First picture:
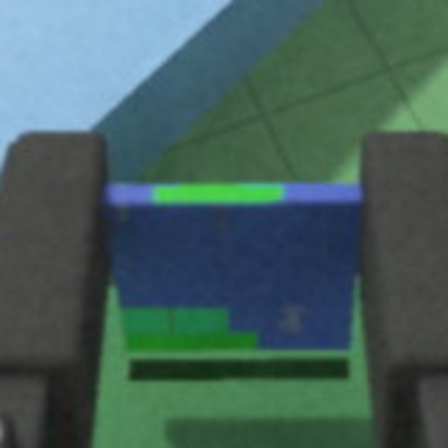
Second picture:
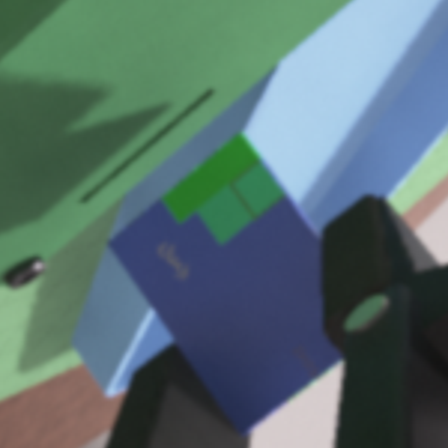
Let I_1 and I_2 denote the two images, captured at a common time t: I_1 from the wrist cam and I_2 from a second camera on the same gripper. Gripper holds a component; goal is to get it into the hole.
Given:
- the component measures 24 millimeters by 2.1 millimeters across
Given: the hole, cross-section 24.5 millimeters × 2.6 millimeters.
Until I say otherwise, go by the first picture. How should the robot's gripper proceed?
It's lined up and straight, so slide it straight in.
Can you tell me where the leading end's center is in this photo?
(238, 342)
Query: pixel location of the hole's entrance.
(239, 369)
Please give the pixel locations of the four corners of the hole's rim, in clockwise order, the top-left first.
(129, 359), (349, 357), (350, 379), (128, 381)
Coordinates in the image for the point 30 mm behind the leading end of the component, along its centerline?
(232, 203)
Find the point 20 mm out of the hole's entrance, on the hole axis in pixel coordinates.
(235, 286)
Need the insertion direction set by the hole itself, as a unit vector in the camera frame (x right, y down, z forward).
[0.02, 0.63, 0.78]
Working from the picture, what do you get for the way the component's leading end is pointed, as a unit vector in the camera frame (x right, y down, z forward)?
[0.02, 0.63, 0.78]
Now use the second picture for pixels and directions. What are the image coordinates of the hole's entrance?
(145, 147)
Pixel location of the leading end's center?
(174, 188)
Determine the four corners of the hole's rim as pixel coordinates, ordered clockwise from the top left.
(75, 202), (209, 88), (216, 91), (84, 203)
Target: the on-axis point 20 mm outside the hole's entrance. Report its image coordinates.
(230, 265)
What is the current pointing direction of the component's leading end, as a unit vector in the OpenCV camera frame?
[-0.59, -0.80, 0.16]
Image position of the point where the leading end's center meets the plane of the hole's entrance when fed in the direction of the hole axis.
(145, 147)
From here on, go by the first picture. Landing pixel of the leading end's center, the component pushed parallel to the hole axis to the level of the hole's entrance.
(239, 369)
